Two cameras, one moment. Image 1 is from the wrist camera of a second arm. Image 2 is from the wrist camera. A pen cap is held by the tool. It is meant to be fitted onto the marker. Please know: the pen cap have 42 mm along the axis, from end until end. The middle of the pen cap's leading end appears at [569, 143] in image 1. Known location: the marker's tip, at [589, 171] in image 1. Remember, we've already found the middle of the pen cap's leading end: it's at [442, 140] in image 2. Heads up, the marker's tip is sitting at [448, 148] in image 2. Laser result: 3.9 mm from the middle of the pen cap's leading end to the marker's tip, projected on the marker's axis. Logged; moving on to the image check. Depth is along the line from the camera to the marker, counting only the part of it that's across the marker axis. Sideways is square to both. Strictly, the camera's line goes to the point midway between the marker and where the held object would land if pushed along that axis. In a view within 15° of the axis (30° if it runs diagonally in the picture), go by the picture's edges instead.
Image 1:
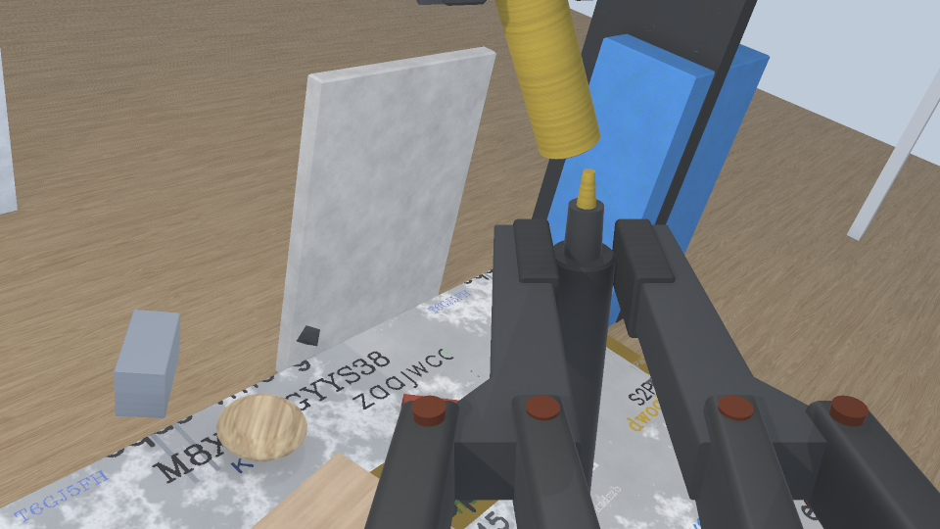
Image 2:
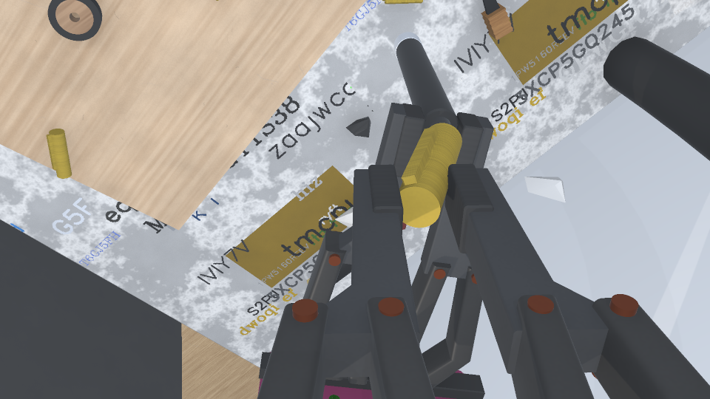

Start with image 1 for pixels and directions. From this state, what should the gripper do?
Swing the pen cap's back end 17° right and 6° to the far side, pivoting on its leading end. Shift the pen cap 4 mm right and 3 mm to the near side. Then push it straight on.

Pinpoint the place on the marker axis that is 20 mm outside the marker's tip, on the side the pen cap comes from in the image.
[598, 64]

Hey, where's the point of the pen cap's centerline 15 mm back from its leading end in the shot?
[550, 70]

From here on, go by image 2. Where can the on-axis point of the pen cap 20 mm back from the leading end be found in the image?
[431, 168]

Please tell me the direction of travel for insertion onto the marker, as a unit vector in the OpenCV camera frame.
[-0.03, -0.50, 0.87]

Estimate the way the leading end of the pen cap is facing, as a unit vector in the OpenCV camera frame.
[0.28, -0.48, 0.83]

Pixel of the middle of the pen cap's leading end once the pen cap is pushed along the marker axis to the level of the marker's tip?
[440, 135]

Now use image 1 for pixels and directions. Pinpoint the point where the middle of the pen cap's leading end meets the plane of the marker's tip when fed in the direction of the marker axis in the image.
[568, 163]

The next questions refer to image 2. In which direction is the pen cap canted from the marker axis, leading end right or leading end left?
right

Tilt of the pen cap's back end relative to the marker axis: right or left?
left
